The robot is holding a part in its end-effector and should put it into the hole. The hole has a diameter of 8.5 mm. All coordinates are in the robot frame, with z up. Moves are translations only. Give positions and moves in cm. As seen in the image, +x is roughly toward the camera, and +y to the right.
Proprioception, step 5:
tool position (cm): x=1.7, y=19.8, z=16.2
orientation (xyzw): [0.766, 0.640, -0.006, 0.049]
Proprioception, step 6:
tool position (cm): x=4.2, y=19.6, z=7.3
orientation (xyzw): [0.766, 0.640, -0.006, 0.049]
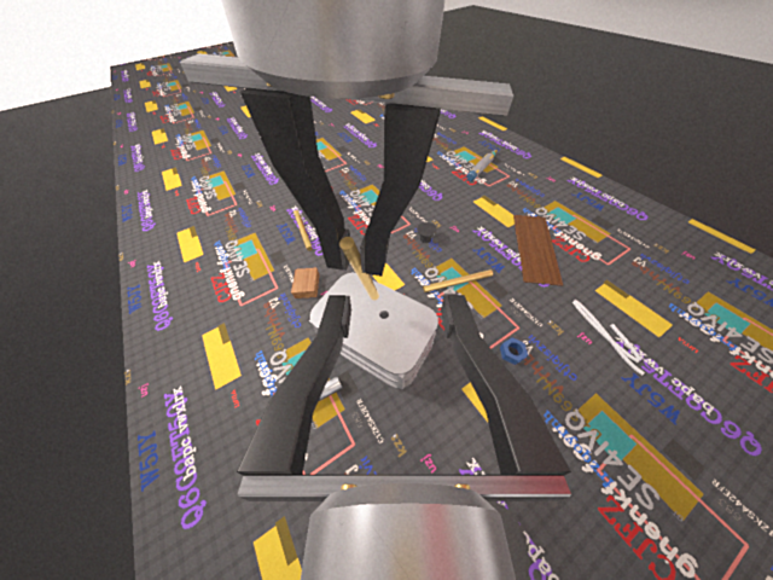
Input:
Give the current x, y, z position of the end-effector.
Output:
x=4.2, y=19.6, z=7.3
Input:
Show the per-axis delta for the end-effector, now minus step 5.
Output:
x=2.5, y=-0.2, z=-8.9
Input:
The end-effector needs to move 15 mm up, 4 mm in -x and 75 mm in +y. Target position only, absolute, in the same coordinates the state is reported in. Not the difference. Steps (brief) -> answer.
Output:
Now at x=4.2, y=19.6, z=7.3
Move by x=-0.4, y=7.5, z=1.5
x: 4.2 - 0.4 = 3.8
y: 19.6 + 7.5 = 27.1
z: 7.3 + 1.5 = 8.8
So: x=3.8, y=27.1, z=8.8
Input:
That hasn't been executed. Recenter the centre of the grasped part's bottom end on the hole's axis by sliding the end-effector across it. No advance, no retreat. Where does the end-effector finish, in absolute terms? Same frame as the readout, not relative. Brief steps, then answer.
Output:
Now at x=4.2, y=19.6, z=7.3
Move by x=0.0, y=0.6, z=0.0
x: 4.2 + 0.0 = 4.2
y: 19.6 + 0.6 = 20.2
z: 7.3 + 0.0 = 7.3
So: x=4.2, y=20.2, z=7.3
